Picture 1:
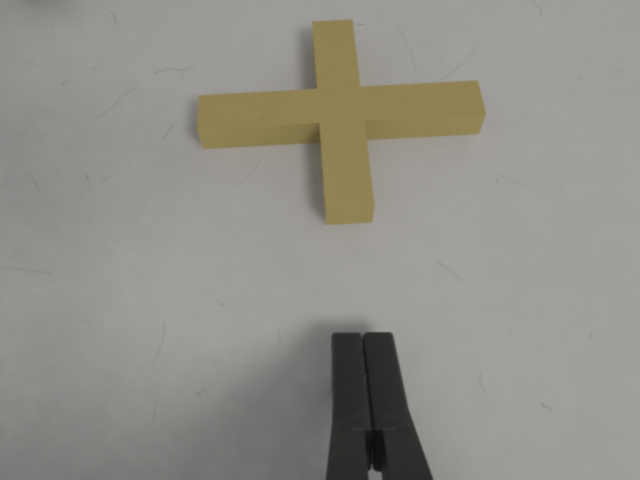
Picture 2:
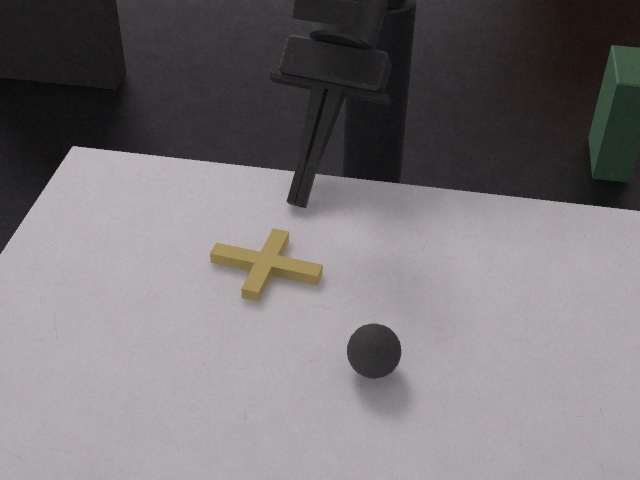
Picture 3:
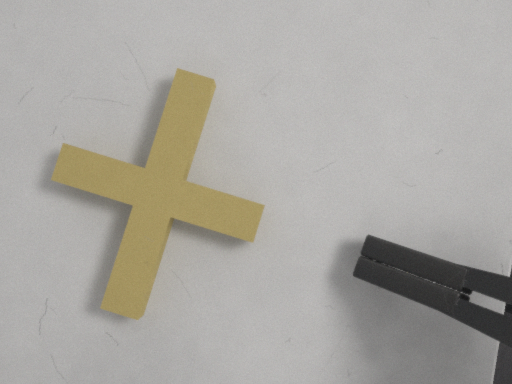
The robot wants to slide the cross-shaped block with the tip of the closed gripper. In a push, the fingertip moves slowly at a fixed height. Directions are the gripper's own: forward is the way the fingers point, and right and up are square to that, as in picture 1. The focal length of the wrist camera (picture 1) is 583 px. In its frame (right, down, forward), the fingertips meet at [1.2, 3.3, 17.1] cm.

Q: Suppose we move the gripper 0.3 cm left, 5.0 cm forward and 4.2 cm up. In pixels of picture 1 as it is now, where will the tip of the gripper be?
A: [345, 168]

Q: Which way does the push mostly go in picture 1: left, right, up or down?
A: up

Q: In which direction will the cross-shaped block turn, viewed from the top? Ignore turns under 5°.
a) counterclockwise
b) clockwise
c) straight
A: c

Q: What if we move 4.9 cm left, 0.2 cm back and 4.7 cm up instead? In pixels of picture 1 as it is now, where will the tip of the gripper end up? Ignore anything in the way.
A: [179, 201]
